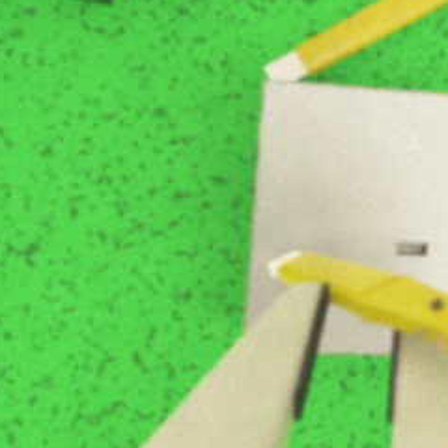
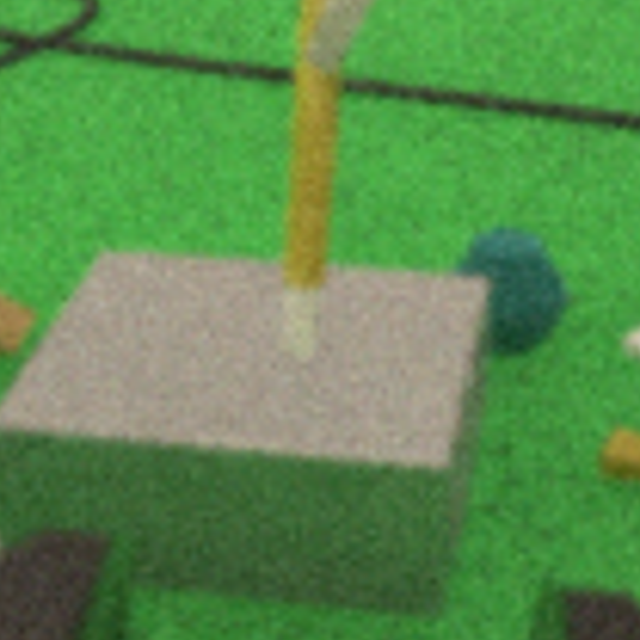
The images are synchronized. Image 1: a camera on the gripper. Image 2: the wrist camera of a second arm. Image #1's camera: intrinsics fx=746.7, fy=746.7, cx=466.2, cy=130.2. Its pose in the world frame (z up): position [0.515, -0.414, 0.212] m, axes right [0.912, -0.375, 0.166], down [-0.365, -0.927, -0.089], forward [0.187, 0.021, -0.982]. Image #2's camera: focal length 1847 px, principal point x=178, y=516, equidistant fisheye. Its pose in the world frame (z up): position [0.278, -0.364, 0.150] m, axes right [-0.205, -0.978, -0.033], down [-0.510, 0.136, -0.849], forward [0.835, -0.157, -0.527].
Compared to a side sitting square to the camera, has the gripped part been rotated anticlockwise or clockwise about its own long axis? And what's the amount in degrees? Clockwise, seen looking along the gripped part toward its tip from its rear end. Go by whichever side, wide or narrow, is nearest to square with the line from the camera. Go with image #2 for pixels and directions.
Unclear from this view: probably between 15° clockwise and 42° anticlockwise. I'd look again from closer, or from another side.
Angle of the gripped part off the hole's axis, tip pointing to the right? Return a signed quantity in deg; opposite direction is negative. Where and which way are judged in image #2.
-5
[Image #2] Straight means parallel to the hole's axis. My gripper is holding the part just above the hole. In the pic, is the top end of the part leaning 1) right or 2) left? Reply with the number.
1
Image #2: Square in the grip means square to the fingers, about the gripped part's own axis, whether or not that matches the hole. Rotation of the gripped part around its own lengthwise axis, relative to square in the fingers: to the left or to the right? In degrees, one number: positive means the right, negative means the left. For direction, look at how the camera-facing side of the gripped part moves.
25
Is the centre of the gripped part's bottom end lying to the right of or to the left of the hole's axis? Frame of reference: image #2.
left
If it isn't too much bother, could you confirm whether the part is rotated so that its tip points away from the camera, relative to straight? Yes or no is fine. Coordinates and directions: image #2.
No
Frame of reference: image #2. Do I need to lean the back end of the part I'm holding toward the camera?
Yes.
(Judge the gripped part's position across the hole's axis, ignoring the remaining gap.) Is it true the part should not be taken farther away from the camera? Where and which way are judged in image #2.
No
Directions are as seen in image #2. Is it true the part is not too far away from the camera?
Yes
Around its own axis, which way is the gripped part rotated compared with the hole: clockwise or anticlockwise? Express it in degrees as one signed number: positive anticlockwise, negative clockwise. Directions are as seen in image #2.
25
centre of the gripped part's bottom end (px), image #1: x=283, y=262
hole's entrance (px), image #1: x=412, y=249
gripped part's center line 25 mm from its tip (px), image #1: x=322, y=275
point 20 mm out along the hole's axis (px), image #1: x=420, y=255
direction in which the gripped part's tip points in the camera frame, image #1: [-0.52, 0.04, 0.85]
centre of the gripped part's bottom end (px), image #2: x=297, y=355
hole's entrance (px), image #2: x=309, y=322
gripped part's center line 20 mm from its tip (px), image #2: x=308, y=209
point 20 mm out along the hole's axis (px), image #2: x=309, y=202
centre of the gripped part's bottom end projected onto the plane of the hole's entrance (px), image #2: x=297, y=417
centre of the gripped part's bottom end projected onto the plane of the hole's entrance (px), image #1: x=286, y=258
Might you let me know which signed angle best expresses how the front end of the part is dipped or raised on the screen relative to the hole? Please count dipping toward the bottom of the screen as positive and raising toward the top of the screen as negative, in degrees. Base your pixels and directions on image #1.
-2°
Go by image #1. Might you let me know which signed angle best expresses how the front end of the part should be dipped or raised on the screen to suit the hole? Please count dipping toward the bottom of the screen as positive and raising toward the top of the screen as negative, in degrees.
+2°
